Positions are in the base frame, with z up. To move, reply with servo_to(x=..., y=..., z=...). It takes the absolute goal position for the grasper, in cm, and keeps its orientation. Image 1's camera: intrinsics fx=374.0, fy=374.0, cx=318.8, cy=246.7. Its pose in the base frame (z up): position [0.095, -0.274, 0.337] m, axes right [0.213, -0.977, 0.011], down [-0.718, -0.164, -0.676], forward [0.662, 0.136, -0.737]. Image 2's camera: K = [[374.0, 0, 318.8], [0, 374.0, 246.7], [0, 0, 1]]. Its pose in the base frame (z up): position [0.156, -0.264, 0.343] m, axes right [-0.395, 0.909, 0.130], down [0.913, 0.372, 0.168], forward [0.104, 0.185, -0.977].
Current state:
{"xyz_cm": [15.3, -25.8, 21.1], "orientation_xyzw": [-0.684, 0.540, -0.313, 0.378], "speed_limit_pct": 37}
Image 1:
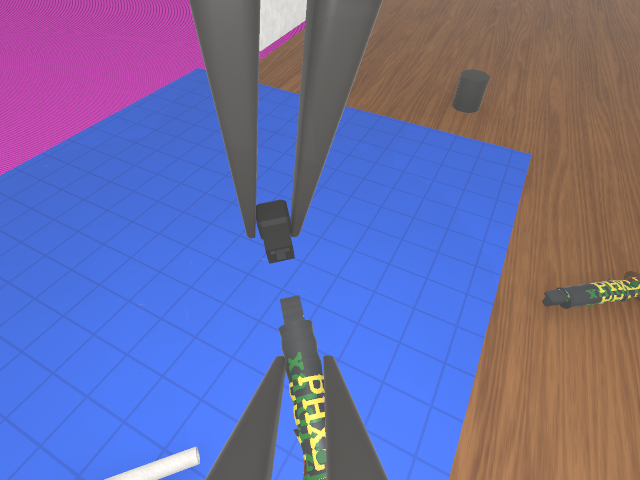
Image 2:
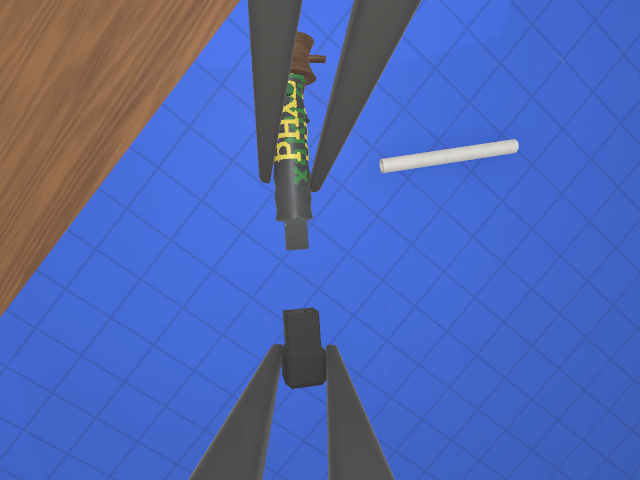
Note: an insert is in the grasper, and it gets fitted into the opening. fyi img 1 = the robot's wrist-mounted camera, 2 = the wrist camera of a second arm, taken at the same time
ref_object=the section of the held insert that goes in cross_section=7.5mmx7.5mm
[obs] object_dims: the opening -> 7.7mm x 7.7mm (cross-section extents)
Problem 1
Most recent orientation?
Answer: [-0.684, 0.540, -0.313, 0.378]
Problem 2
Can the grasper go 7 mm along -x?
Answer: servo_to(x=14.6, y=-25.8, z=21.1)
